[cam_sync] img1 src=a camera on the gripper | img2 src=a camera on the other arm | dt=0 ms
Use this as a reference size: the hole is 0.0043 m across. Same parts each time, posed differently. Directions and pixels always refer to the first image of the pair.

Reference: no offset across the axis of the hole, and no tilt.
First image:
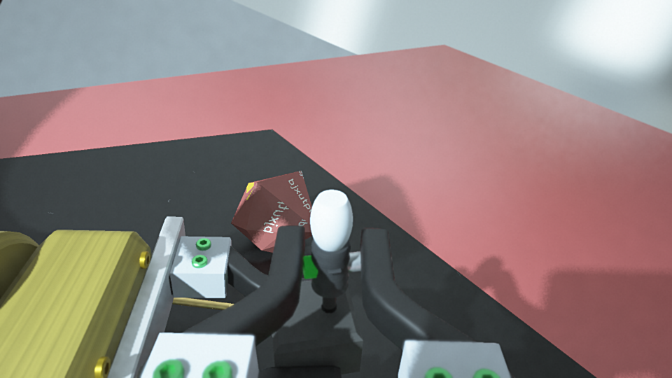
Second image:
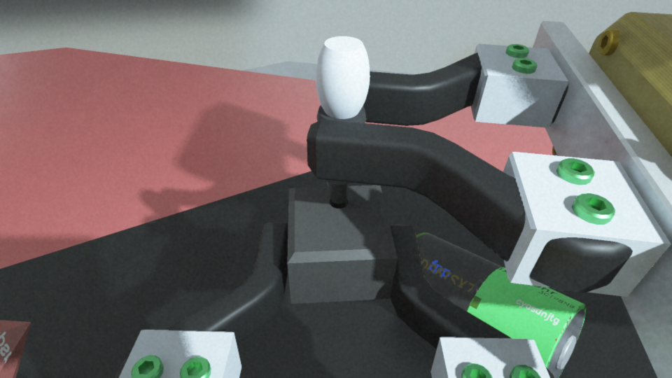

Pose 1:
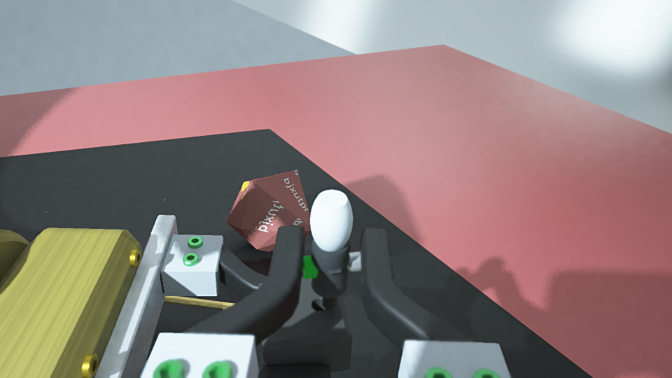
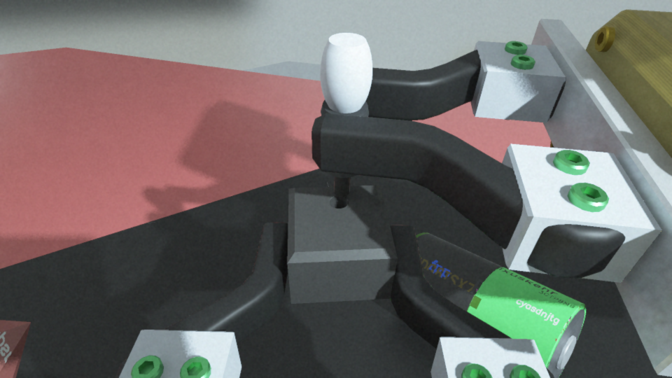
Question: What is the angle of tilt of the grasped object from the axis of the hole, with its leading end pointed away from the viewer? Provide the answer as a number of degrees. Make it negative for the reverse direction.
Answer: 0.0
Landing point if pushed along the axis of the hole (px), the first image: (329, 305)
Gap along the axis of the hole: 0.07 cm

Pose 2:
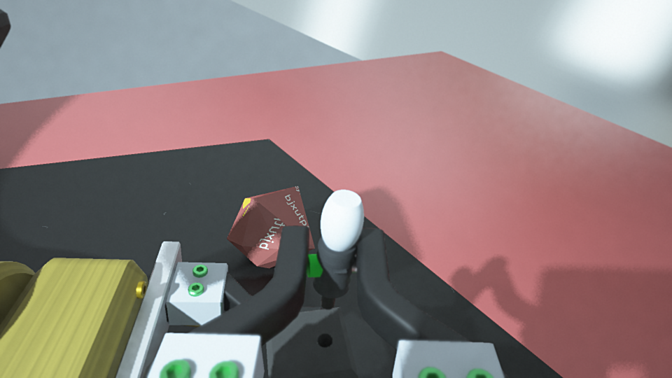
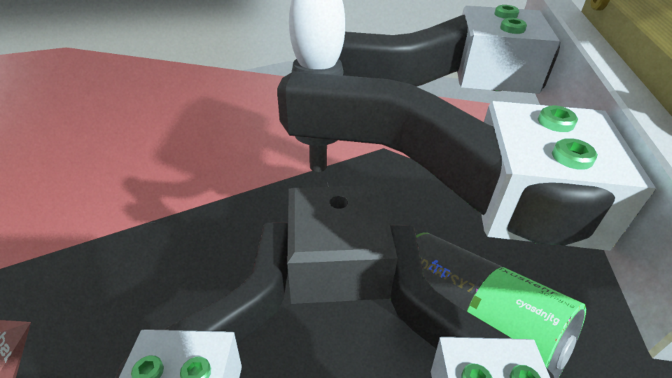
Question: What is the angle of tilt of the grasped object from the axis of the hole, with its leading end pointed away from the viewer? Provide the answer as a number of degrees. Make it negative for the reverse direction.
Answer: -0.7
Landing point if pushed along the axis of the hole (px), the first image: (326, 325)
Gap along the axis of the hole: 0.94 cm
